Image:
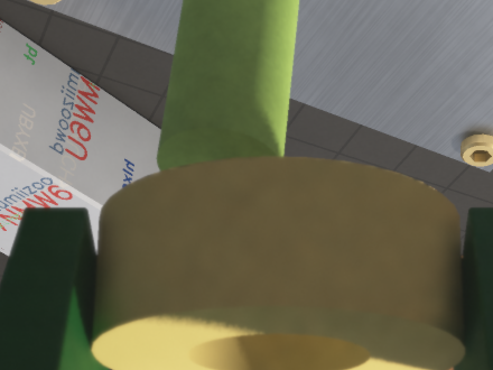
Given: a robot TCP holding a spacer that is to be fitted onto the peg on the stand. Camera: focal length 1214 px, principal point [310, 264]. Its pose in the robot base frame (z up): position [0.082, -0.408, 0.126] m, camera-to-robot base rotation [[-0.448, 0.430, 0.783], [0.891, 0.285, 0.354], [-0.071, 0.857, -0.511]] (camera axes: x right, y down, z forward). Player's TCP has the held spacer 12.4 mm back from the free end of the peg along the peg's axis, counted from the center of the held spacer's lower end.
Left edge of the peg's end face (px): [156, 158]

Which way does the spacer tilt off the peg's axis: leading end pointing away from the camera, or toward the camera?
Toward

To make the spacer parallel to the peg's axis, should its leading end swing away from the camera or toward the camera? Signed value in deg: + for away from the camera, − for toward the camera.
12.5

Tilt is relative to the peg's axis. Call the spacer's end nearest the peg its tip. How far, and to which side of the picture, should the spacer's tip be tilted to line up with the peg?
5.3° to the right

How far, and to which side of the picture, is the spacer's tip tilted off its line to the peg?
5.3° to the left
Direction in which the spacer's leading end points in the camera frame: [0.00, -0.95, 0.31]

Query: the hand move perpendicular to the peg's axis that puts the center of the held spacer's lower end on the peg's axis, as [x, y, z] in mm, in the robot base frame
[11.0, -3.2, 0.0]
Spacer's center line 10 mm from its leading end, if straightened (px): [271, 316]
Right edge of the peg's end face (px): [281, 173]
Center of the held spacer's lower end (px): [280, 225]
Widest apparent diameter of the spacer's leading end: 360 px
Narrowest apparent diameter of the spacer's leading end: 122 px
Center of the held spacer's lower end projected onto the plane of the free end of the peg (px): [290, 122]

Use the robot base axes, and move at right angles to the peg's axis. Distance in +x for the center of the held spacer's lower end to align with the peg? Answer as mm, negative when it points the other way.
11.0
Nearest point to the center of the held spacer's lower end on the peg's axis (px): [206, 264]
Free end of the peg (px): [219, 166]

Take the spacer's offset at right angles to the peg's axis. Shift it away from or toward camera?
Away

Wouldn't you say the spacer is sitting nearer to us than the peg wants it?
Yes

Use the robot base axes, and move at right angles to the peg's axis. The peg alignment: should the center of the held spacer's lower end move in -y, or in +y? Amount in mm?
-y, 3.2 mm
